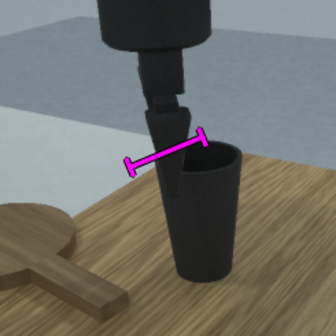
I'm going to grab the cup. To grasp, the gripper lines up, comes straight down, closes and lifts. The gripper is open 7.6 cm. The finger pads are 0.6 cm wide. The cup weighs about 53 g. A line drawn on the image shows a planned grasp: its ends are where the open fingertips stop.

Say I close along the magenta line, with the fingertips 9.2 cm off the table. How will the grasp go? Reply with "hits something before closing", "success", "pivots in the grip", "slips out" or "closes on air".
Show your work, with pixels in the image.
Open fingertips: (129, 167) and (202, 137)
Way in: clear.
The fingers overlap it by 0.4 cm from their tips.
They meet a corner or a slope.
That's too steep for friction to hold.
Answer: slips out
